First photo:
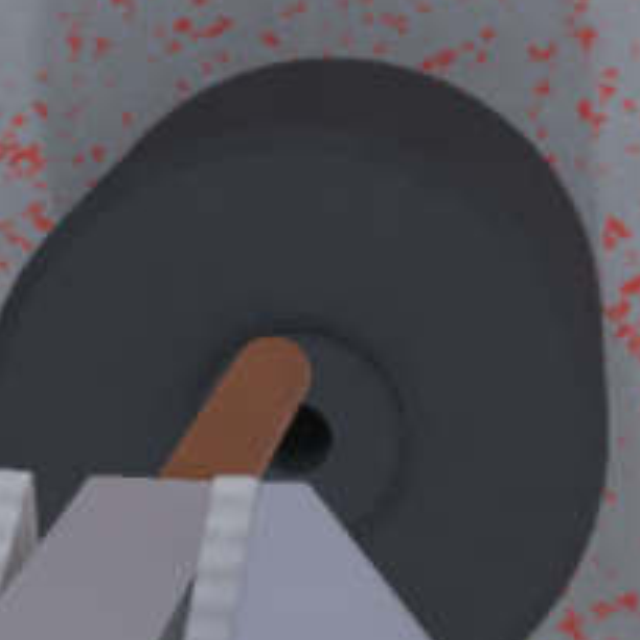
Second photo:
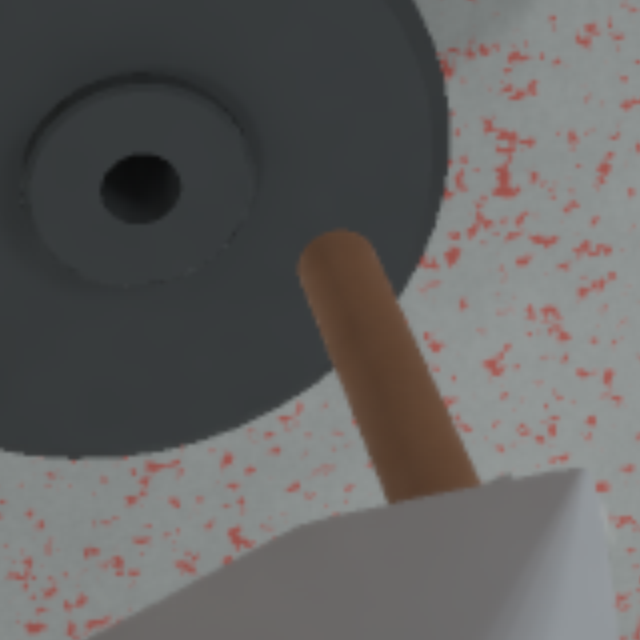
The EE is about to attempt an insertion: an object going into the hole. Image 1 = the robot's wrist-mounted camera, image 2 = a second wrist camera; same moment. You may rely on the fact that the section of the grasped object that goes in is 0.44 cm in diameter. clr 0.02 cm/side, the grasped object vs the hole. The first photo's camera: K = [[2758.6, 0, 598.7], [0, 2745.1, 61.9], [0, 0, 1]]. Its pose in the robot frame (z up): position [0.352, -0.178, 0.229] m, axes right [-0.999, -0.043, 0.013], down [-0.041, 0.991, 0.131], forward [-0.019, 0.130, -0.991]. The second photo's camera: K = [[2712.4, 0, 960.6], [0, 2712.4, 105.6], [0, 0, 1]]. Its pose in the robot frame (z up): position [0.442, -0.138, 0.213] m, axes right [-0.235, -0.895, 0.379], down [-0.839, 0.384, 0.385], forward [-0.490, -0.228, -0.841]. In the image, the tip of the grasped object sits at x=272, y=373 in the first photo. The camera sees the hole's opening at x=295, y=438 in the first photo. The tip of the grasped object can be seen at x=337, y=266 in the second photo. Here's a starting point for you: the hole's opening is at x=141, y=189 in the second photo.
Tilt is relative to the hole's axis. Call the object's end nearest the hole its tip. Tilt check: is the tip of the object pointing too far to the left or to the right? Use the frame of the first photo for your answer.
right
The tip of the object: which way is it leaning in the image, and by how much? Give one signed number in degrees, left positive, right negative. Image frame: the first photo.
-2°
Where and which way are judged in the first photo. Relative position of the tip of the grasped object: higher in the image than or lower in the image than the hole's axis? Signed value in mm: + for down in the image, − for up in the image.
-9.0
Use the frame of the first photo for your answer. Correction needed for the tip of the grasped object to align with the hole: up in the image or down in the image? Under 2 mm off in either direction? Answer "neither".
down
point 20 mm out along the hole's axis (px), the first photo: x=261, y=530
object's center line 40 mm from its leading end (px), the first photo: x=140, y=596
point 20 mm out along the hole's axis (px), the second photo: x=186, y=336
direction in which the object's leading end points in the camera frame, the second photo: [-0.37, -0.35, 0.86]
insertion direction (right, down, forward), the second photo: [-0.38, -0.38, 0.84]
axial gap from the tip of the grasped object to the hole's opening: 18.8 mm
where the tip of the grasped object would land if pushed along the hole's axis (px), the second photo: x=281, y=135
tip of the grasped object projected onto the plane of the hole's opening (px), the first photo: x=302, y=302
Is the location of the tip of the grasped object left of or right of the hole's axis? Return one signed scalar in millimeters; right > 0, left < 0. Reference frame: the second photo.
9.1
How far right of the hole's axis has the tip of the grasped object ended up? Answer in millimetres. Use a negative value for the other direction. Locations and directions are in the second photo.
9.1
